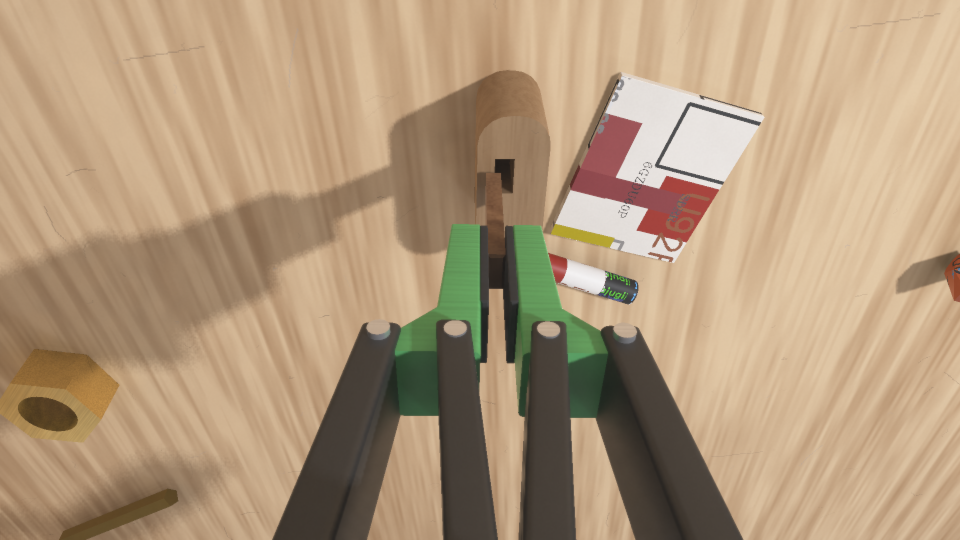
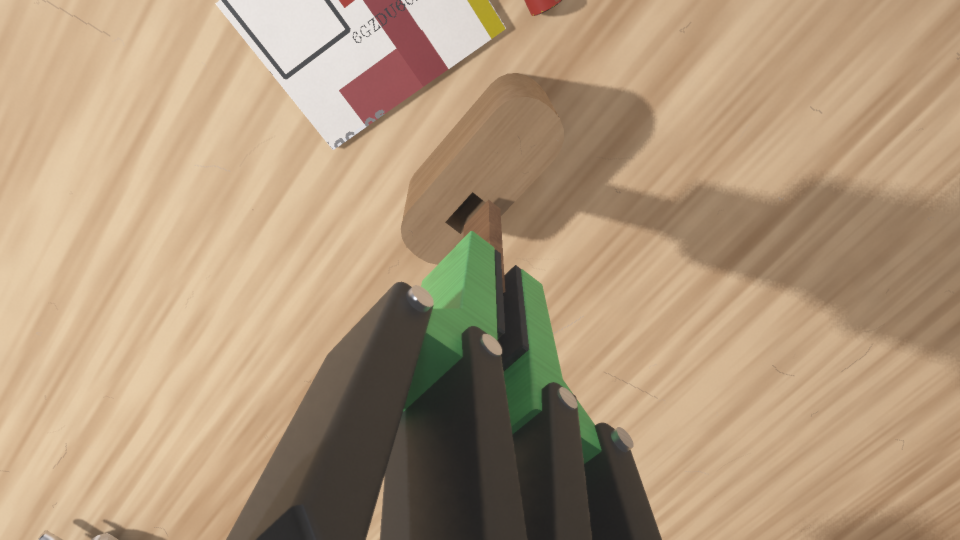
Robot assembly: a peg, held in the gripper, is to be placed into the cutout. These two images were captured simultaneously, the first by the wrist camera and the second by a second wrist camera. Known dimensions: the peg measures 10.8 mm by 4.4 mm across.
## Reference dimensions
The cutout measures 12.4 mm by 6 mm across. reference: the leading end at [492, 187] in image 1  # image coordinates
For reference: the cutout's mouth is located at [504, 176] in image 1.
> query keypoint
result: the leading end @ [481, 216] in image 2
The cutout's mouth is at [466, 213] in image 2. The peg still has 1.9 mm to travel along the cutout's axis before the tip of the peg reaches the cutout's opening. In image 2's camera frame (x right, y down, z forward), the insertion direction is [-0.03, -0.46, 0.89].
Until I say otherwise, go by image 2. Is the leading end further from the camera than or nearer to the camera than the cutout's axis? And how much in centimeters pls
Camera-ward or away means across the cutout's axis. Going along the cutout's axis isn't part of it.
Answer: 0.03 cm further

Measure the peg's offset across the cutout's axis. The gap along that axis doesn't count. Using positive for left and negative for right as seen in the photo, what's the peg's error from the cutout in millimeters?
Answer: -4.4 mm

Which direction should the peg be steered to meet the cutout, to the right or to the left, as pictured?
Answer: It should be steered to the left.

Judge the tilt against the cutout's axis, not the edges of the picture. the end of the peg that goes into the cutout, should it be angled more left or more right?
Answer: left

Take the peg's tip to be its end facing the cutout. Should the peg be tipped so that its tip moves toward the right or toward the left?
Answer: Its tip should move toward the left.
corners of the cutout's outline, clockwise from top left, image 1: [495, 158], [514, 158], [512, 193], [493, 193]
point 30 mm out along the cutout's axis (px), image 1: [509, 234]
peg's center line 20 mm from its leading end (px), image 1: [494, 221]
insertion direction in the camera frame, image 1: [-0.02, -0.64, 0.77]
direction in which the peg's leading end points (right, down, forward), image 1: [0.00, -0.58, 0.81]
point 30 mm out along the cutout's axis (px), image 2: [468, 259]
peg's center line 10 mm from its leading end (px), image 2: [482, 232]
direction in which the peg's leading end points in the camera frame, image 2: [0.00, -0.52, 0.86]
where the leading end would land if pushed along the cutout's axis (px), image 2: [481, 213]
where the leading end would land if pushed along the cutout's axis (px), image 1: [492, 184]
